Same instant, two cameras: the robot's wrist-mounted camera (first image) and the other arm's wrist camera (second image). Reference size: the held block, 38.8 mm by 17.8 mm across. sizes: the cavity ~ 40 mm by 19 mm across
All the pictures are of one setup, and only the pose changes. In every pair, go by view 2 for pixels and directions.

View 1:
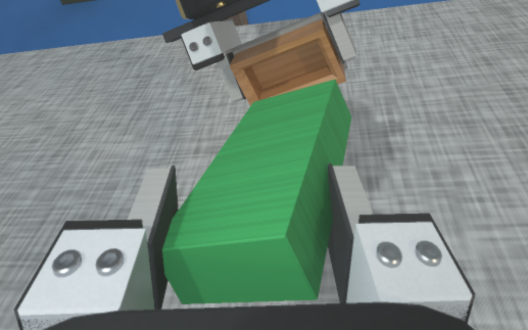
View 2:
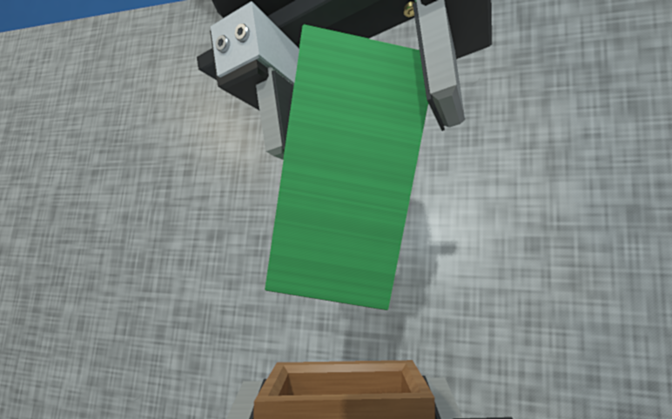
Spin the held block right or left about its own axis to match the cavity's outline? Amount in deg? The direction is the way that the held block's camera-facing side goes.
0 deg
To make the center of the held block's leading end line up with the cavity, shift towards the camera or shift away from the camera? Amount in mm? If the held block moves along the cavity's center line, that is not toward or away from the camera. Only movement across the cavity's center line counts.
6 mm towards
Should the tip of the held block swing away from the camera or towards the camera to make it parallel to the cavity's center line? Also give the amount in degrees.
5 deg towards
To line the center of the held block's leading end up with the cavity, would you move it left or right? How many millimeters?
5 mm right
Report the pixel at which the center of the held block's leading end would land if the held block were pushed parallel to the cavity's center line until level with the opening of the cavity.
[328, 370]

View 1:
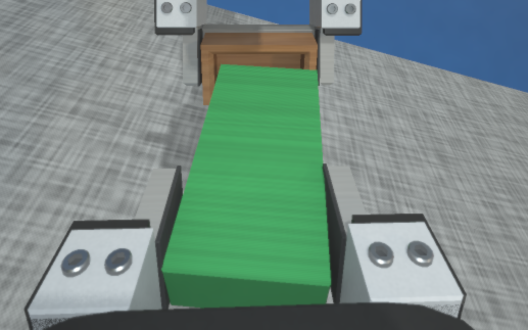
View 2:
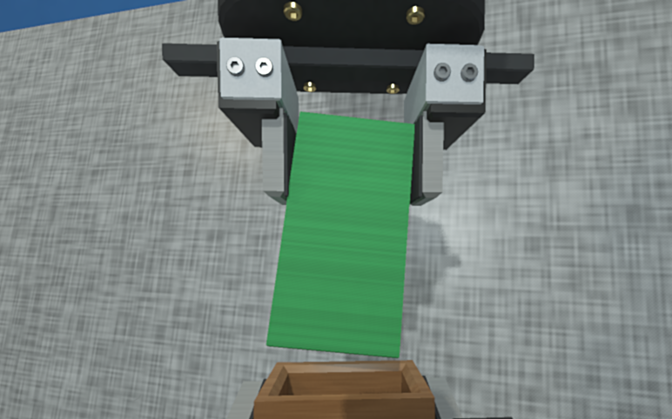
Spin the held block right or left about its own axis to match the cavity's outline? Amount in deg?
1 deg right
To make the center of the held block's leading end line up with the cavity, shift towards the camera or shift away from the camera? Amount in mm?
1 mm away
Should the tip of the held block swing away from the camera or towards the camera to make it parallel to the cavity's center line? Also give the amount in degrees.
14 deg away
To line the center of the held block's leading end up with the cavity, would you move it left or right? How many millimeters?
4 mm right
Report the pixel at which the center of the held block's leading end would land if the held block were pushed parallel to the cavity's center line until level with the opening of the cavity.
[334, 379]

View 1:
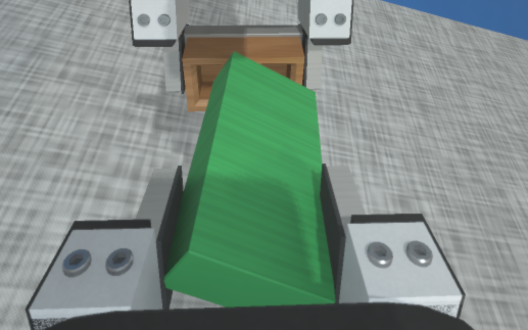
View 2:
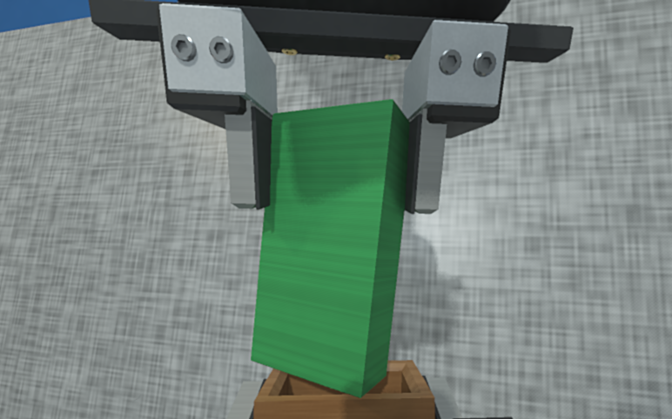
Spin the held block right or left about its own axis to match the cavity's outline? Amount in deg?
29 deg right
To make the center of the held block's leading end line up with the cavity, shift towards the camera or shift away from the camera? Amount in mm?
3 mm away
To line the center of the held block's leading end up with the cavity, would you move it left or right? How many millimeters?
9 mm right
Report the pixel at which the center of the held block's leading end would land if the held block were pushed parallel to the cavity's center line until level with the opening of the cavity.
[318, 382]
